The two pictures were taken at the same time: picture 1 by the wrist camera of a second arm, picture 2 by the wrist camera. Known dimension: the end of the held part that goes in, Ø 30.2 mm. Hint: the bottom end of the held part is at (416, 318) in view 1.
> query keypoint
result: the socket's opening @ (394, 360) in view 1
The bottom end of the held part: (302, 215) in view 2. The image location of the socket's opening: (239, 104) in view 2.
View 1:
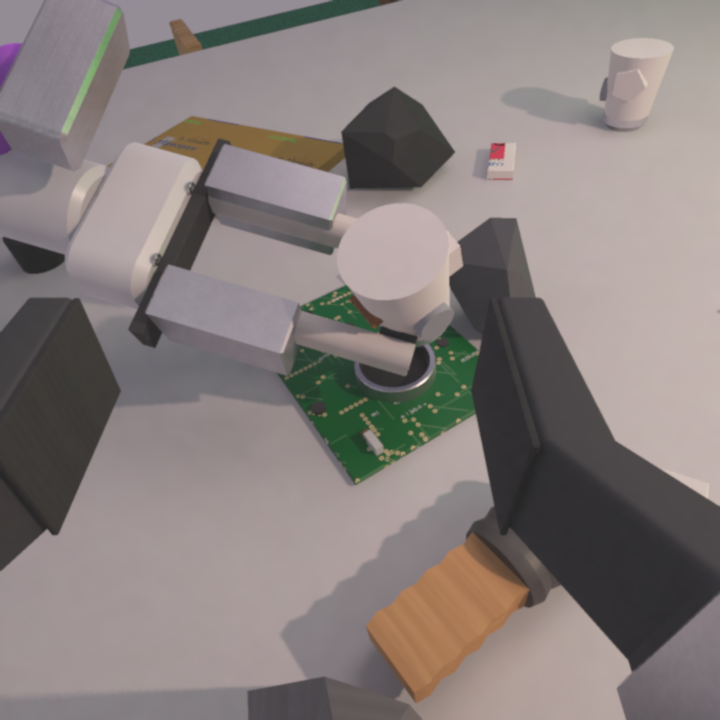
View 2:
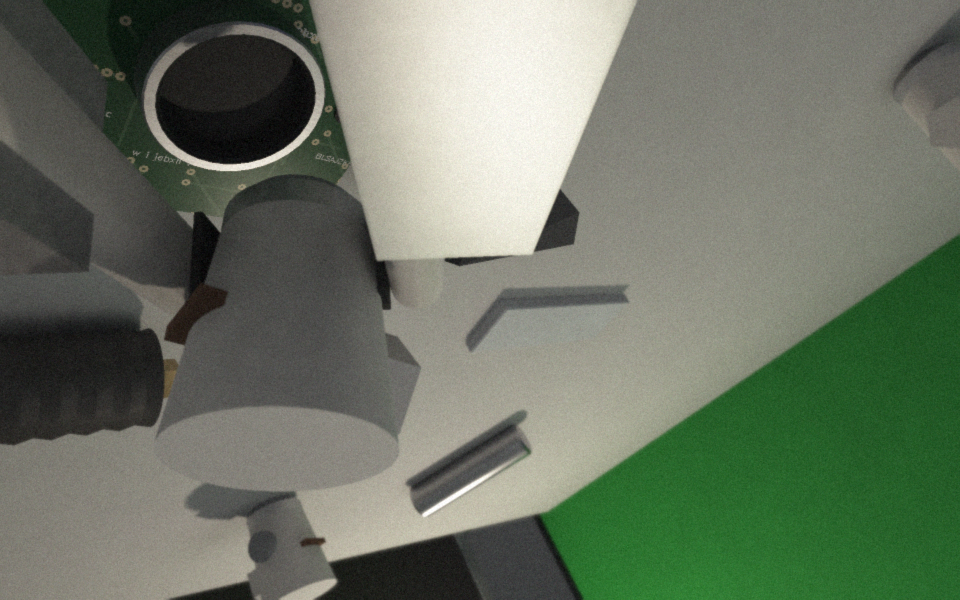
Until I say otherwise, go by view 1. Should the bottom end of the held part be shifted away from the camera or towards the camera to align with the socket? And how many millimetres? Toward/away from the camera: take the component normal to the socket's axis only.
0.2 mm away
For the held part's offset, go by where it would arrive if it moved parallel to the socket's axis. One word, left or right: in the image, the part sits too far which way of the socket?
right
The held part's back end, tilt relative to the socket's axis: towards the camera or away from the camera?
towards
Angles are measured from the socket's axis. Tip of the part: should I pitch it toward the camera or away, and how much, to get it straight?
Toward, 20°
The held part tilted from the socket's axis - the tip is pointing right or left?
right
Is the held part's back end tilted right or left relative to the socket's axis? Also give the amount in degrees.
9 degrees left
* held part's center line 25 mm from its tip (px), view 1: (405, 289)
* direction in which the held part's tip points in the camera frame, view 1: [0.25, 0.38, 0.89]
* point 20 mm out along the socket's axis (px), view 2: (267, 169)
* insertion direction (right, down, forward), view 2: [-0.43, -0.78, 0.46]
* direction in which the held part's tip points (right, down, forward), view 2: [-0.08, -0.84, 0.54]
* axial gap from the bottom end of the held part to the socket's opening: 25.0 mm
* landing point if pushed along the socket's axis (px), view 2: (267, 136)
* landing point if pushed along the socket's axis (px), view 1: (417, 358)
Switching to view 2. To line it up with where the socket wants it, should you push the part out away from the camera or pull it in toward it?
Pull in
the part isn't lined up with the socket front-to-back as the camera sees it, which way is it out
back, away from the camera
